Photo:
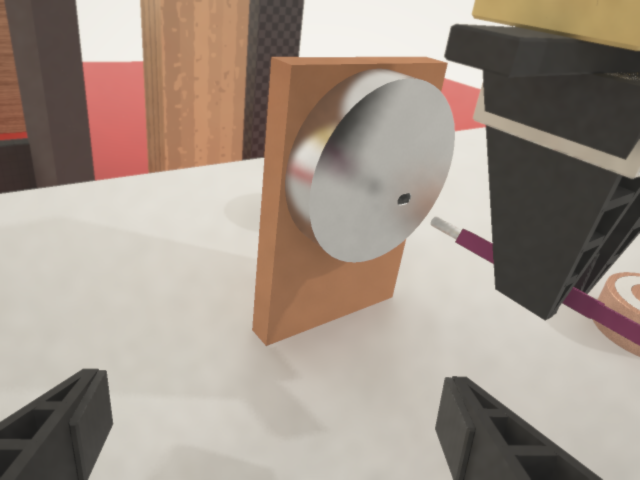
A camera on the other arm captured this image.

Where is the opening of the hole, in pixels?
(404, 199)

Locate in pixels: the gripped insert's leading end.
(435, 221)

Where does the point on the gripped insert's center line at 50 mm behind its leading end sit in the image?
(573, 297)

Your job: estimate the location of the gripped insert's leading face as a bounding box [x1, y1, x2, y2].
[430, 216, 441, 227]

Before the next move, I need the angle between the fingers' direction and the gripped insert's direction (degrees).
90.5 degrees

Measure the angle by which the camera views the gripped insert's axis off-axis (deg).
60.7 degrees

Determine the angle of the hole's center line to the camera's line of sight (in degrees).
54.0 degrees

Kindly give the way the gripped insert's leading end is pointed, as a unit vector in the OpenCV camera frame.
[-0.62, -0.45, 0.64]

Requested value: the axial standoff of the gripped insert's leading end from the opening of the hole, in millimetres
16 mm

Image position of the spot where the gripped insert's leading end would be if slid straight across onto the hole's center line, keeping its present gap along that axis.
(436, 217)

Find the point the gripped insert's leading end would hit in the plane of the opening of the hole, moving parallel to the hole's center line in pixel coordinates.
(403, 203)

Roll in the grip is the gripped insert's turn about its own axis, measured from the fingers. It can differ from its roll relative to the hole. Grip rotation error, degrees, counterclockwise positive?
-26.0°

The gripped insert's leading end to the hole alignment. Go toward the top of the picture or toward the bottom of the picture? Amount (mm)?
Up, 1 mm

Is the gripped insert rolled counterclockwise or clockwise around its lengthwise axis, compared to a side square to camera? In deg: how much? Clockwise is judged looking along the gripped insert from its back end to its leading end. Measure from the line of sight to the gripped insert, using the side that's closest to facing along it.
Counterclockwise, 2.8 degrees

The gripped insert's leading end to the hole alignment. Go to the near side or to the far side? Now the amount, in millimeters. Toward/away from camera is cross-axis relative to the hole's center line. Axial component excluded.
Near side, 1 mm

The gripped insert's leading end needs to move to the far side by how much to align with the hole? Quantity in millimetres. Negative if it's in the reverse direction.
-1

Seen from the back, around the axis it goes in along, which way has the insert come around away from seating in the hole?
Clockwise

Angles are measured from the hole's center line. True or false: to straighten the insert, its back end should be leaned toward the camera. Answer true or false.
true

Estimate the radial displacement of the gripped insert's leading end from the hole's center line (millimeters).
2 mm
